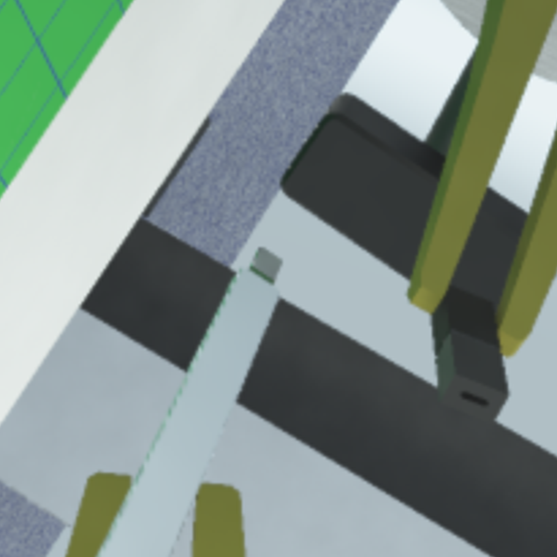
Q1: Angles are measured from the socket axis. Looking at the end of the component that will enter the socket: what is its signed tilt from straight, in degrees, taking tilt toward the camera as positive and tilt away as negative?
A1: -4°
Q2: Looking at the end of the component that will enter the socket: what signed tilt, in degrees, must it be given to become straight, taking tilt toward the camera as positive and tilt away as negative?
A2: 4°
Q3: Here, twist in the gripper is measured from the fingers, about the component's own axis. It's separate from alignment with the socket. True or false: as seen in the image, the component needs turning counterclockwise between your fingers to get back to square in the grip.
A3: True
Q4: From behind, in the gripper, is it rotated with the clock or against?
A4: with
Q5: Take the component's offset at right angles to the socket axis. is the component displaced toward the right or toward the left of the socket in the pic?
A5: toward the left
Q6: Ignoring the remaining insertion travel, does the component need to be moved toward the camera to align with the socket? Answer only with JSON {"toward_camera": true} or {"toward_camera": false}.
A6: {"toward_camera": false}
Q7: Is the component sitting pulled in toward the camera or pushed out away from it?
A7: Pulled in toward the camera, 21 mm.
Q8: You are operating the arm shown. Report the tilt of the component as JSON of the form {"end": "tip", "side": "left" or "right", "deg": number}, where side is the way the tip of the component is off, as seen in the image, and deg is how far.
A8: {"end": "tip", "side": "right", "deg": 8}
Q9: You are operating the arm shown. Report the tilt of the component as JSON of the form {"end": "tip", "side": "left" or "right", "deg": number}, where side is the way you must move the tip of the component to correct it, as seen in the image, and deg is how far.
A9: {"end": "tip", "side": "left", "deg": 8}
